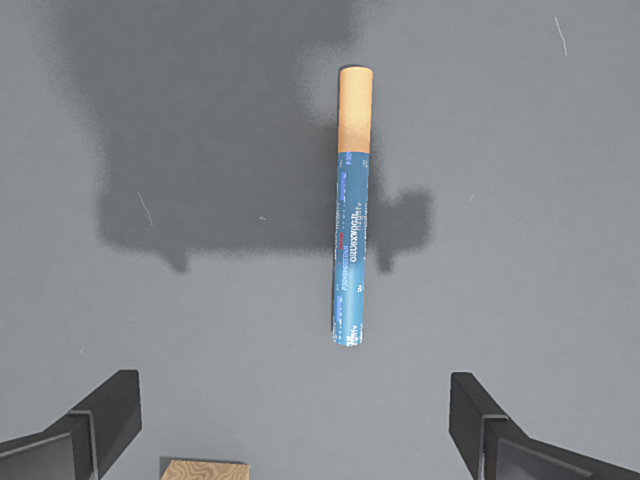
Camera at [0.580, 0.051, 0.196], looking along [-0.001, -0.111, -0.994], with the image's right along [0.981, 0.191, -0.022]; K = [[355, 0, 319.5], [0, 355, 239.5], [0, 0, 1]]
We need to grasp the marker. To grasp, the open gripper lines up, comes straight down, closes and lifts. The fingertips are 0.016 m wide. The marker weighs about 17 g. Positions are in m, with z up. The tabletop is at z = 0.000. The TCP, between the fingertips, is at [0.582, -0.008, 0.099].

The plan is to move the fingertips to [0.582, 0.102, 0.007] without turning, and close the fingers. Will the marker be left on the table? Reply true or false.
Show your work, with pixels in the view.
Open fingertips: [264, 103] and [439, 102]
Their height above the table: 0.007 m
Way in: clear.
The fingers overlap it by 0.009 m from their tips.
Width at the pads: 0.015 m
Once gripped, the pads press on it head-on.
Weight: about 17 g
Center of mass: [351, 211], 0.056 m horizontally from the middle of where it's gripped
The pads can hold that.
Answer: false

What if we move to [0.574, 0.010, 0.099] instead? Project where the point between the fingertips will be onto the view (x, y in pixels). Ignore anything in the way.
[279, 339]

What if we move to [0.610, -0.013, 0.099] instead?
[385, 435]

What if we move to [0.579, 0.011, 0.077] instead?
[303, 313]

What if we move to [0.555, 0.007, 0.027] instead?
[260, 280]

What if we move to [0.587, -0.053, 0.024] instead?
[302, 402]

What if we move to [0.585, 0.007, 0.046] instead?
[319, 302]

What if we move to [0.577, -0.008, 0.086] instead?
[284, 377]
